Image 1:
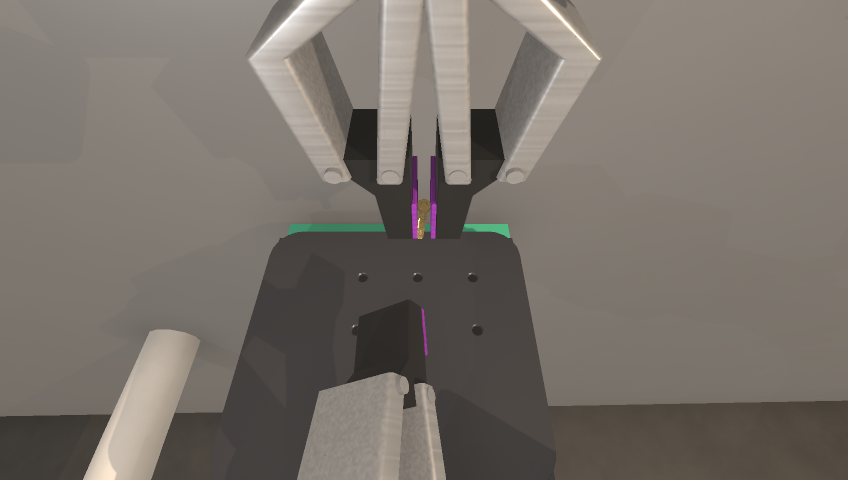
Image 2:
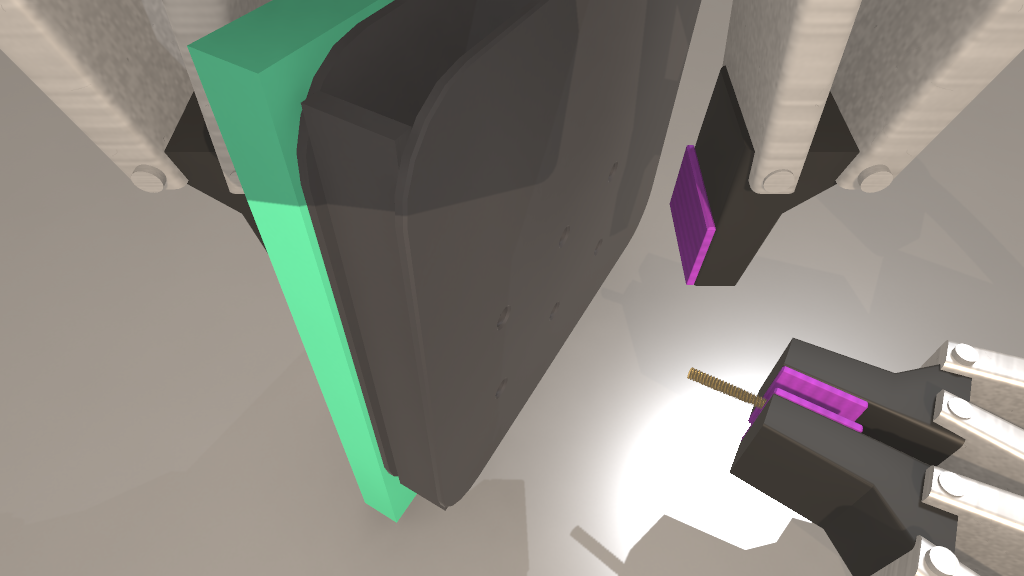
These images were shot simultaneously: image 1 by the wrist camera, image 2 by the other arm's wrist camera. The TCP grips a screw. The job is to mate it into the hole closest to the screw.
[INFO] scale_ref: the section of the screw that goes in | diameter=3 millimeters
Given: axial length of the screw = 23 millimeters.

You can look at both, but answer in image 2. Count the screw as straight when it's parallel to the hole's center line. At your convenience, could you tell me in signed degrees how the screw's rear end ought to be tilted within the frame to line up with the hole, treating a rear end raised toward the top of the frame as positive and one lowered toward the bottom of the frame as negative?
-2°
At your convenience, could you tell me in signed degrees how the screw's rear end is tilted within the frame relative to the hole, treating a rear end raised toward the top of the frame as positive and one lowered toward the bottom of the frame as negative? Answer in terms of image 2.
+2°
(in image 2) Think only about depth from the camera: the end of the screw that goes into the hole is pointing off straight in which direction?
Away from the camera
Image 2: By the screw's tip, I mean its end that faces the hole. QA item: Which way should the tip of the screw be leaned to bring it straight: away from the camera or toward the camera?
The tip should be leaned 10° toward the camera.
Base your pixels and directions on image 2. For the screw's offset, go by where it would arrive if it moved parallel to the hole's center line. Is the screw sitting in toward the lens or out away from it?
in
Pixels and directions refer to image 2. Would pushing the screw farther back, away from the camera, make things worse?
No
